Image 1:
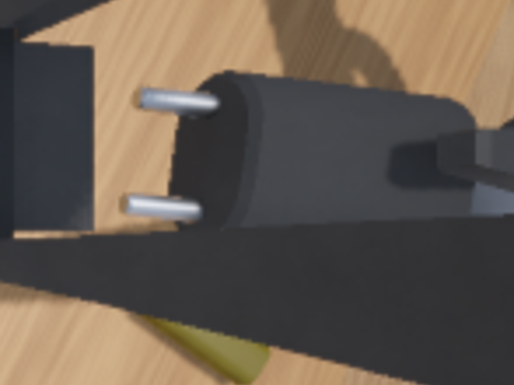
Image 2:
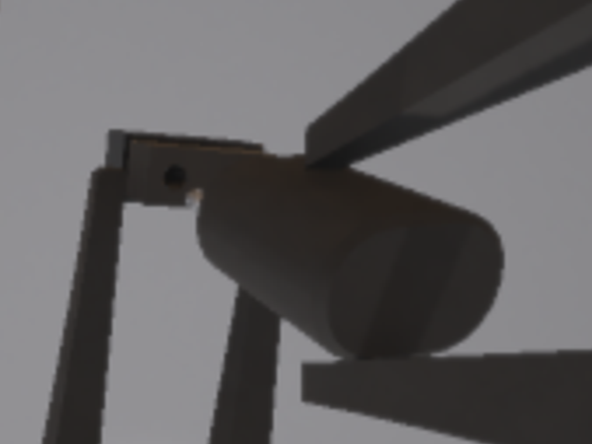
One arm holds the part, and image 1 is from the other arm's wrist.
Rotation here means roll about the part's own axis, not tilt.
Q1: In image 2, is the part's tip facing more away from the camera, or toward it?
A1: Away

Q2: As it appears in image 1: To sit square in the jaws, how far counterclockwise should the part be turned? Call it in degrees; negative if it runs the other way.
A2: +7.8
